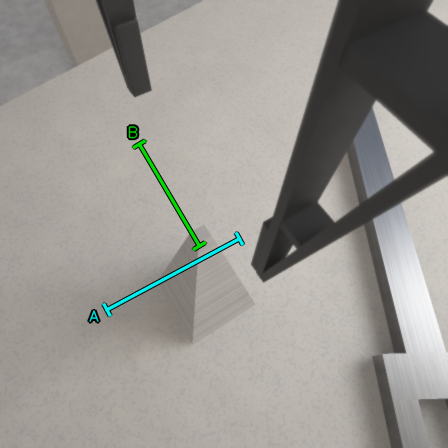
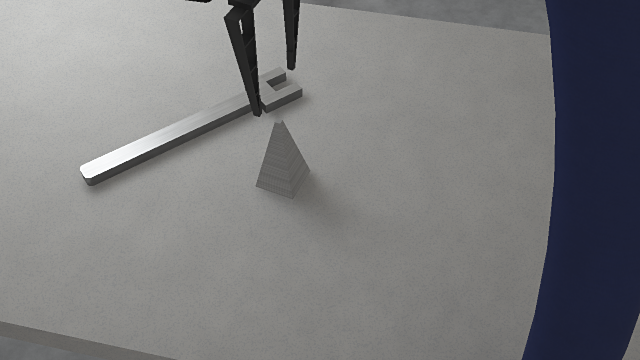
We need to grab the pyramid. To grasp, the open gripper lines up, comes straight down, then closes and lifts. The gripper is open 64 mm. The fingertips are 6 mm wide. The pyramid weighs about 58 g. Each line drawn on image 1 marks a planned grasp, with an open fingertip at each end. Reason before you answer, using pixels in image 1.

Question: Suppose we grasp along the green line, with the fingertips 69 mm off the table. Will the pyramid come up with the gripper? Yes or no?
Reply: Open fingertips: (139, 144) and (199, 245)
Way in: a finger hits the pyramid at (206, 230).
Answer: No
